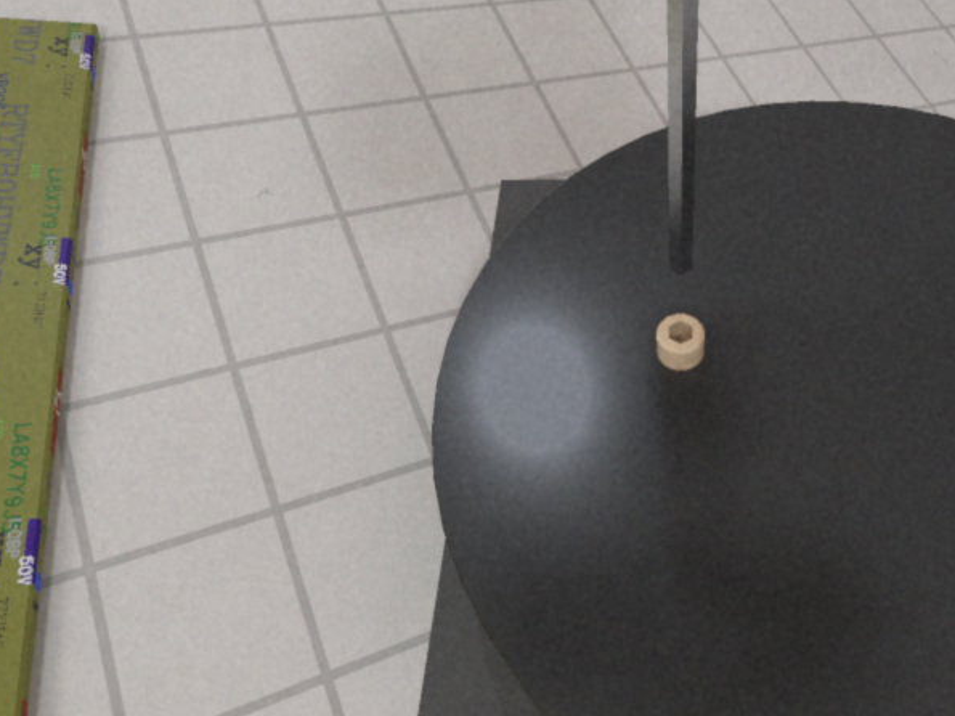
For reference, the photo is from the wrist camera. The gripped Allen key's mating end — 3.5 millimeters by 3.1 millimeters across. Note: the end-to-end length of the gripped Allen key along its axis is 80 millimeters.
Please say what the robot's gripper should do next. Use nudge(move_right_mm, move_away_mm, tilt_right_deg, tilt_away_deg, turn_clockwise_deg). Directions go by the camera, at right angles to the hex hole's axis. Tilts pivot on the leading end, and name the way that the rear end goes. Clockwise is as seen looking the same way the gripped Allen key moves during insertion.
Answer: nudge(0.0, 0.0, 0, 0, 0)

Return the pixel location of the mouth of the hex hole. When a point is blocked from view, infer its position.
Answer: (680, 332)

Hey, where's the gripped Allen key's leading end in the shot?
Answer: (681, 265)

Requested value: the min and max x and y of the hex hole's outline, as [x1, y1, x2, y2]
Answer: [668, 321, 692, 343]

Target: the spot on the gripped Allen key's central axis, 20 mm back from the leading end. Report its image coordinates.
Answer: (681, 164)

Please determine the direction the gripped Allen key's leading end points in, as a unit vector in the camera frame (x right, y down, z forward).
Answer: [0.10, 0.56, 0.82]

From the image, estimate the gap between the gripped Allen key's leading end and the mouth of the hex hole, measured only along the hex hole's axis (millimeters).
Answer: 17

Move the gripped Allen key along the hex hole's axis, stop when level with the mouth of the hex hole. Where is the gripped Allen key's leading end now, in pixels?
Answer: (680, 331)

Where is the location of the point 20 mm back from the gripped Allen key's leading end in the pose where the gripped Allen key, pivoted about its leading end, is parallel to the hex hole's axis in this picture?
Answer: (681, 163)
